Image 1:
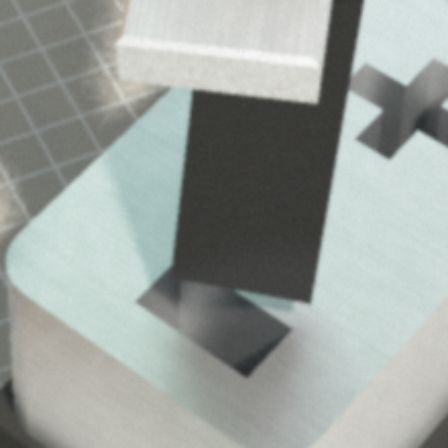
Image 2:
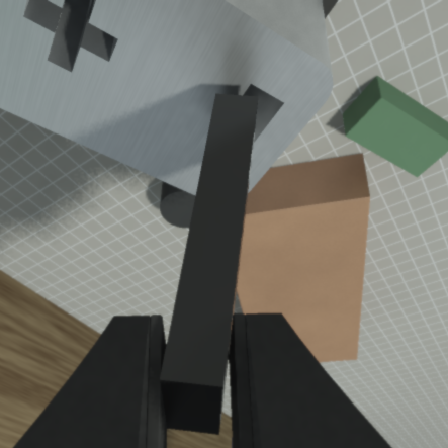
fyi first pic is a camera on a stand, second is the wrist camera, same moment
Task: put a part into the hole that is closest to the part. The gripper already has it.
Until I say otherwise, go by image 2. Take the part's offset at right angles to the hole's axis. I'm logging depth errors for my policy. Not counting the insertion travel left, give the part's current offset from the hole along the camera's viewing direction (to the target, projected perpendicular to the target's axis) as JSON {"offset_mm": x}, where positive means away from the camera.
{"offset_mm": -3.9}
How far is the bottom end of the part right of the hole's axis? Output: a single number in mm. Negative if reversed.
-3.1
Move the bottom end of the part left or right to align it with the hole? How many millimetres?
right, 3.1 mm
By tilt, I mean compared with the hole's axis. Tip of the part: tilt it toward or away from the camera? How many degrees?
Toward, 3°
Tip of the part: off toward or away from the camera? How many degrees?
Away, 3°
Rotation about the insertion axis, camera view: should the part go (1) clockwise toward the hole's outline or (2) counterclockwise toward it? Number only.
1
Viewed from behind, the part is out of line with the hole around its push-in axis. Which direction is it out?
Counterclockwise
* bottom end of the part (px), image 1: [245, 262]
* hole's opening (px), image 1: [213, 315]
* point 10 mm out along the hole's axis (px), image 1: [214, 271]
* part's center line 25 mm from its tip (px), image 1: [263, 133]
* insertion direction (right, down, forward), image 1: [0.08, 0.73, 0.68]
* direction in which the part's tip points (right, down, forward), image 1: [0.00, 0.78, 0.63]
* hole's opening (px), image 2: [246, 122]
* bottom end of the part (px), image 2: [234, 131]
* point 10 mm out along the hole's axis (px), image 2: [246, 148]
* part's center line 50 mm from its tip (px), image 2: [211, 283]
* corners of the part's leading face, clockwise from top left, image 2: [215, 93], [258, 96], [251, 164], [213, 161]
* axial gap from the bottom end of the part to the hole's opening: 8.4 mm
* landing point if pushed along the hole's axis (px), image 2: [234, 109]
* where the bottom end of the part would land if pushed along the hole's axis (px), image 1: [242, 299]
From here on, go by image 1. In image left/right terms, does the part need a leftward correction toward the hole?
Yes
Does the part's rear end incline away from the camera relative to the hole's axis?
yes
